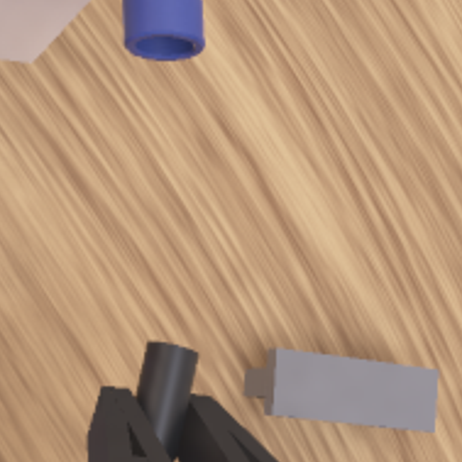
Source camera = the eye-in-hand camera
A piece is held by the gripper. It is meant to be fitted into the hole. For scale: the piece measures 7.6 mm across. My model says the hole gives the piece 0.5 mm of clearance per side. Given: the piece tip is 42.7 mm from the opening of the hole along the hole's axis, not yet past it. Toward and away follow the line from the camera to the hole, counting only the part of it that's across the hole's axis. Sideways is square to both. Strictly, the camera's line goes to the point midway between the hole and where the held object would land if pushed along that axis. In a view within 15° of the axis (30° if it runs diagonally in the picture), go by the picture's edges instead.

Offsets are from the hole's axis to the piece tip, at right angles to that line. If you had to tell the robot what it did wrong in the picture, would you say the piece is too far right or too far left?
I'd say it's too far right.

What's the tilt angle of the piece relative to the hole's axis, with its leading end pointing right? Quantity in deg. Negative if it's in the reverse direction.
9

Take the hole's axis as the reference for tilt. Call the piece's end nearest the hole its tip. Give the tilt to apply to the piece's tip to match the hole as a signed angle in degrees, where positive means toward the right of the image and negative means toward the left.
-9°
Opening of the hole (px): [164, 48]
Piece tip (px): [173, 348]
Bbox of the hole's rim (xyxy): [135, 37, 193, 58]
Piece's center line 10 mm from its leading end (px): [157, 420]
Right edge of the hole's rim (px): [193, 48]
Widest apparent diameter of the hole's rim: 58 px
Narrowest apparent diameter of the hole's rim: 20 px
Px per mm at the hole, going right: 6.8
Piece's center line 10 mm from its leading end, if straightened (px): [168, 422]
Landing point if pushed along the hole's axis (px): [173, 46]
